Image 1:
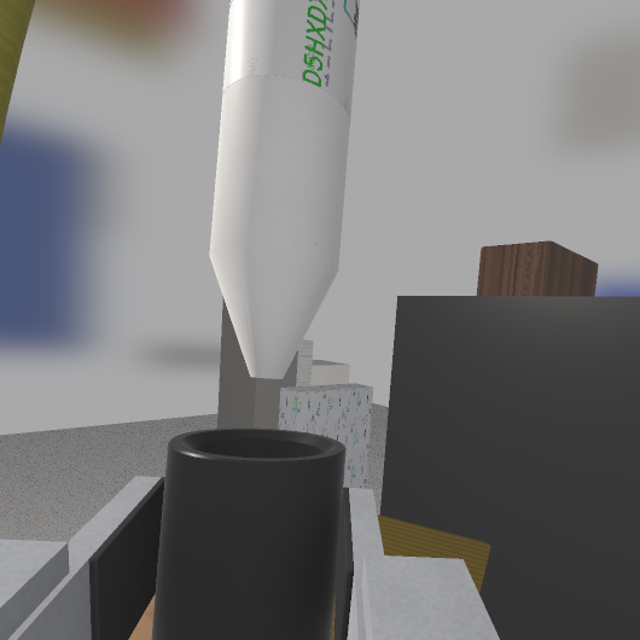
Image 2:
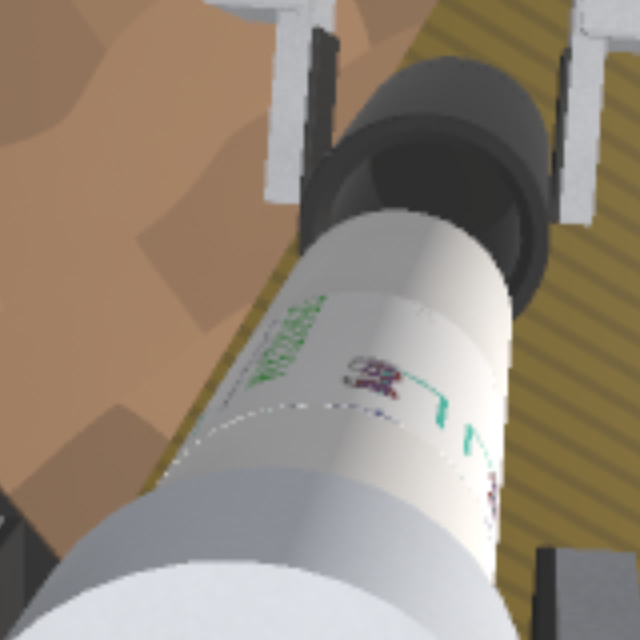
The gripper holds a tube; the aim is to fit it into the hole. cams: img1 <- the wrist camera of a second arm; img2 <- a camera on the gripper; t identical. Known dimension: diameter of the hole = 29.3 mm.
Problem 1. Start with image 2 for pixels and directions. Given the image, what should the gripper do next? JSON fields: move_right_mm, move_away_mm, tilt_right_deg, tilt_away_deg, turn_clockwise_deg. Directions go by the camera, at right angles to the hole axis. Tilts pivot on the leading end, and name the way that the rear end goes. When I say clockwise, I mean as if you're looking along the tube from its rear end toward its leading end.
{"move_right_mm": 0.0, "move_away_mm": 0.0, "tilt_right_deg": 0, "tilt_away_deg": 0, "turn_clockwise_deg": 0}

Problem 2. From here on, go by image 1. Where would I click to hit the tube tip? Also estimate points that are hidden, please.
(266, 377)

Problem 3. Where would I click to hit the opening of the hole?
(261, 441)

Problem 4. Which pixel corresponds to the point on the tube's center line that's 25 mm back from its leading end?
(275, 267)

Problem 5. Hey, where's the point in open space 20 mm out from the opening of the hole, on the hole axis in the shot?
(268, 353)

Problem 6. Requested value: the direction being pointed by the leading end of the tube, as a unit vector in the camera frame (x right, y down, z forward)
[-0.08, 1.00, -0.01]

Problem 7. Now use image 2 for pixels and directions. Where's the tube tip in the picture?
(416, 263)

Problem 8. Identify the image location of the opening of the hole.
(424, 237)

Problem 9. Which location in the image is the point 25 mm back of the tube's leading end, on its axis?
(397, 319)

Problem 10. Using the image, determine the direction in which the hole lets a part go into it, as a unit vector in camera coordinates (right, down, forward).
[-0.07, -0.21, 0.98]

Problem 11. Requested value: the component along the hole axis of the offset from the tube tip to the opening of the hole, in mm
14.4

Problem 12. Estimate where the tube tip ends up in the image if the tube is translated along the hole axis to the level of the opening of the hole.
(424, 237)

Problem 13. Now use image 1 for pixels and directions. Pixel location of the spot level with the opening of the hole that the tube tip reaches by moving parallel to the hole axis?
(261, 441)
